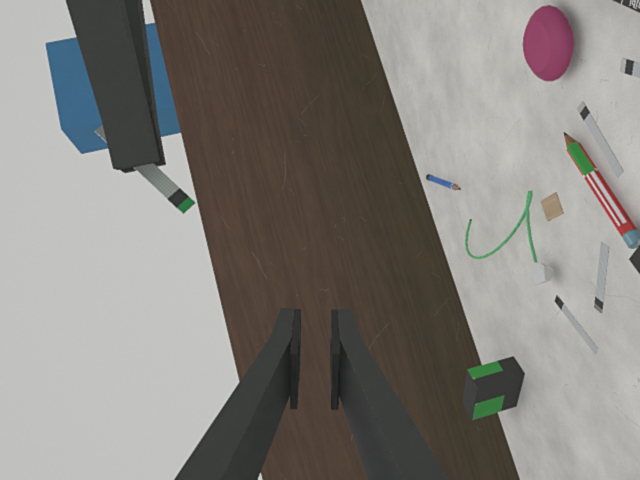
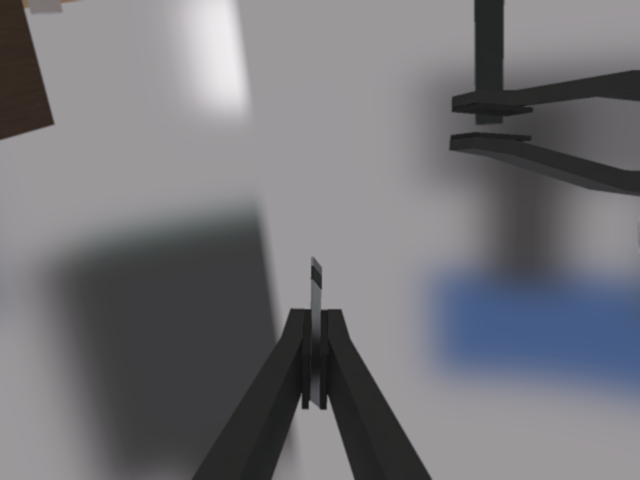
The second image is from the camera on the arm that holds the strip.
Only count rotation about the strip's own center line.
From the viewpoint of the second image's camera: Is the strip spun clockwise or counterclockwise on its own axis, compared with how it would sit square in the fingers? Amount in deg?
Counterclockwise, 24°

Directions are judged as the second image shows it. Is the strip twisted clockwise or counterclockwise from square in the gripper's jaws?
Counterclockwise

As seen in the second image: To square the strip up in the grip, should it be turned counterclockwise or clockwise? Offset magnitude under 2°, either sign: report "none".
Clockwise

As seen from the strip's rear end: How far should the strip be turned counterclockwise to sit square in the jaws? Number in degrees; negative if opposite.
-24
